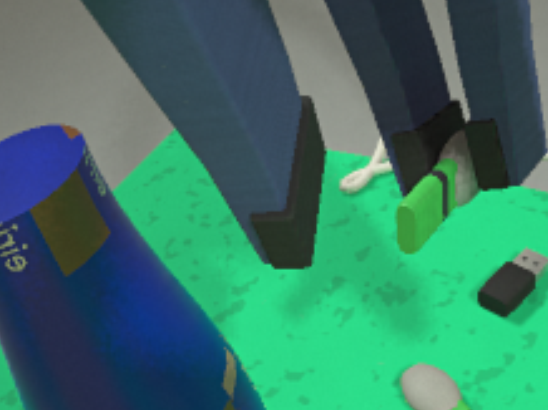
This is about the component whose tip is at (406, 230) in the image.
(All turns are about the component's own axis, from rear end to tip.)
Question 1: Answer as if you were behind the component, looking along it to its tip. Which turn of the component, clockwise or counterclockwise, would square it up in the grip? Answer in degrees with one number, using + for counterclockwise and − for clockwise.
-15
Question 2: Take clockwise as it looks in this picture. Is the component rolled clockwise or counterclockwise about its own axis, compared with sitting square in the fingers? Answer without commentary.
clockwise
